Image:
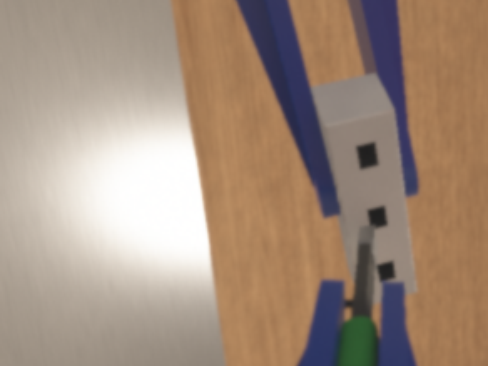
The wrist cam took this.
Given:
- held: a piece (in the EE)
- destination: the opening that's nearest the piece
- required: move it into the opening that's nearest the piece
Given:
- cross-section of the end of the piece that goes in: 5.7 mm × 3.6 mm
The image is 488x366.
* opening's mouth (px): (377, 217)
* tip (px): (368, 236)
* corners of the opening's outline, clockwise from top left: (366, 209), (385, 205), (388, 225), (370, 230)
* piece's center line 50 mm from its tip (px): (358, 358)
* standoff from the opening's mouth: 3 mm
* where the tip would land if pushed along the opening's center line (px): (365, 228)
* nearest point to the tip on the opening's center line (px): (380, 225)
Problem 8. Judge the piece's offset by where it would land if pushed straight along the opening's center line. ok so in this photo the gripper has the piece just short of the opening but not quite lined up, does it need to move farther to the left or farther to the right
farther to the right
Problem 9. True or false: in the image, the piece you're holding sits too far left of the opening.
True
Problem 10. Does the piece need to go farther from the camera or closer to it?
Closer to the camera, by 2 mm.
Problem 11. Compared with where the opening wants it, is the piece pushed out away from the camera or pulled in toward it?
Pushed out
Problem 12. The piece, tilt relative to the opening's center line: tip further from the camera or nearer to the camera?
further
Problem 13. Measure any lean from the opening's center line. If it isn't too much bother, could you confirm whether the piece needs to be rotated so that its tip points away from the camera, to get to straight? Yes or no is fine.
No
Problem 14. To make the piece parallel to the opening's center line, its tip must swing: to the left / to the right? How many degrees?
left, 10 degrees
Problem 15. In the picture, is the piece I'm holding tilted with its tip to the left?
No
